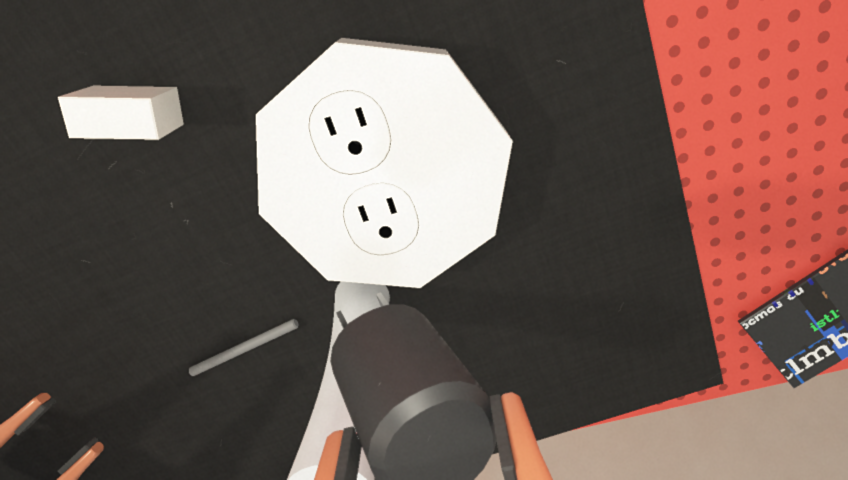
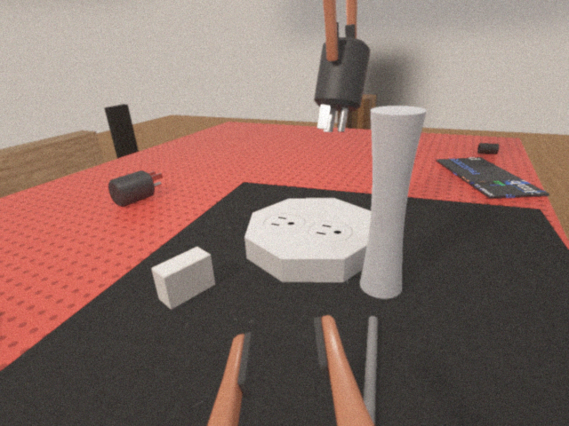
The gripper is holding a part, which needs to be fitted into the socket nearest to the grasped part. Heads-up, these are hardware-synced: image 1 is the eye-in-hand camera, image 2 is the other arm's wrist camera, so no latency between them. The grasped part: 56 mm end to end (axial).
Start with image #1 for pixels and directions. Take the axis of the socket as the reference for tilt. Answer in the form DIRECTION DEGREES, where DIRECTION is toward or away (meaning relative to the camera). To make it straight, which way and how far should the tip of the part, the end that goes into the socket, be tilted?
toward 8
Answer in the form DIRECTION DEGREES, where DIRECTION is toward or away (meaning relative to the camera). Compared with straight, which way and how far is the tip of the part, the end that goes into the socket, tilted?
away 8
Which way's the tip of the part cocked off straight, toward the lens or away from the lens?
Away
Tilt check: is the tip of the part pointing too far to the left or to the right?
left
